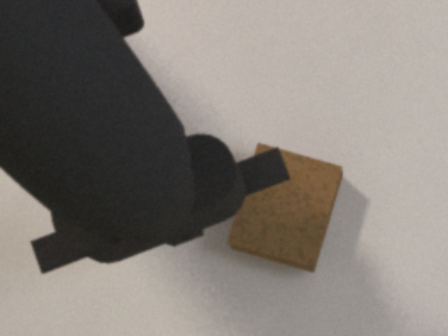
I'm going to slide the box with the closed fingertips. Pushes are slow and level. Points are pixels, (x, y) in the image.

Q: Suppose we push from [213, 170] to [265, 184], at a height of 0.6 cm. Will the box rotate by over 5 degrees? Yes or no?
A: Yes
